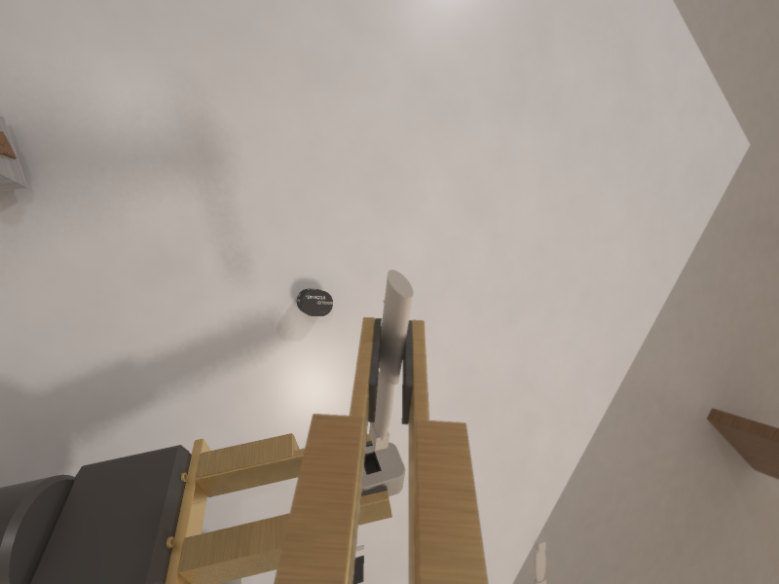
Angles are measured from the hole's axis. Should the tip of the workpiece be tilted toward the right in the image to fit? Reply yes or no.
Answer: yes
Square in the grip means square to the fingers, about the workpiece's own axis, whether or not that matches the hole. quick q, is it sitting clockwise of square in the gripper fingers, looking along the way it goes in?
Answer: no
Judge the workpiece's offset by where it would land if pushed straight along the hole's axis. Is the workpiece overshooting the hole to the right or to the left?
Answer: right
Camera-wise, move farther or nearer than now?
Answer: Farther
